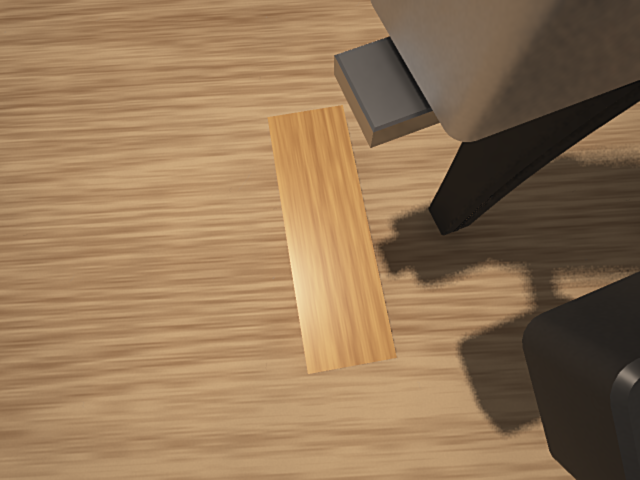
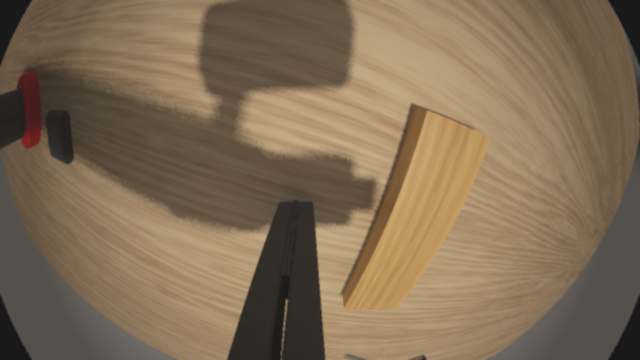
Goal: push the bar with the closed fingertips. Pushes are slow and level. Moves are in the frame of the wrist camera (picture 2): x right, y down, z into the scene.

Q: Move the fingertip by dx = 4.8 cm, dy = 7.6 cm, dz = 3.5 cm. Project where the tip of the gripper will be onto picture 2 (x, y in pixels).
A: (368, 303)

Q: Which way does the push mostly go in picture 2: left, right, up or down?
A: down

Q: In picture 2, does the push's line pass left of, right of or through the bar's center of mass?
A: Left of it

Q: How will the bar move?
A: It slides, and turns counterclockwise by about 20° (seen from above).
